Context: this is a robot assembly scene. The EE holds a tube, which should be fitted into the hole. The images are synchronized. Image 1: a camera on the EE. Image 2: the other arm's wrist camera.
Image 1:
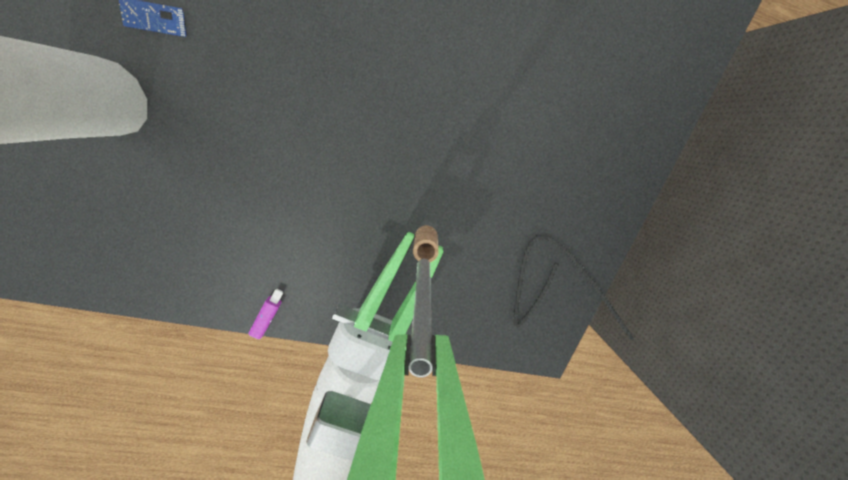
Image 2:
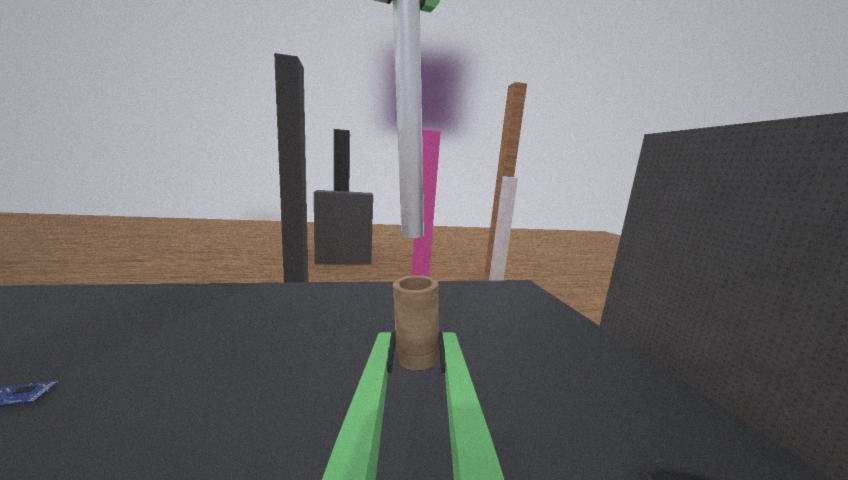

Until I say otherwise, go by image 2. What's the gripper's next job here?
It's lined up and straight, so guide it straight in.
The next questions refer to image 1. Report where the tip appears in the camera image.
(424, 264)
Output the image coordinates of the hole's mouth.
(426, 251)
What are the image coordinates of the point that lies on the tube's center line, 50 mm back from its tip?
(422, 299)
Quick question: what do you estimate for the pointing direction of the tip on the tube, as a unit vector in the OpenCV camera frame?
[0.02, -0.35, 0.93]
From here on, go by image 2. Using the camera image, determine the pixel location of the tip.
(412, 235)
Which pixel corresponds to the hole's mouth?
(415, 283)
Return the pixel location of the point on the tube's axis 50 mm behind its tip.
(409, 112)
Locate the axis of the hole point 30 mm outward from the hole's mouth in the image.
(414, 219)
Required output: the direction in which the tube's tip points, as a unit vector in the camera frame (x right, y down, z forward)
[0.02, 0.97, 0.26]
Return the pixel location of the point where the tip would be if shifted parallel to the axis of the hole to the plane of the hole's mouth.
(414, 284)
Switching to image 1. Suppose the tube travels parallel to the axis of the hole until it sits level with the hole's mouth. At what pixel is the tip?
(424, 252)
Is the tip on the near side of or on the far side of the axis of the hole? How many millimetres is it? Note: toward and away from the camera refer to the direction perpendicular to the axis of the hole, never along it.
far side, 1.2 mm
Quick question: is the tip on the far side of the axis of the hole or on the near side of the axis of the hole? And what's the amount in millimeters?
far side, 1.2 mm
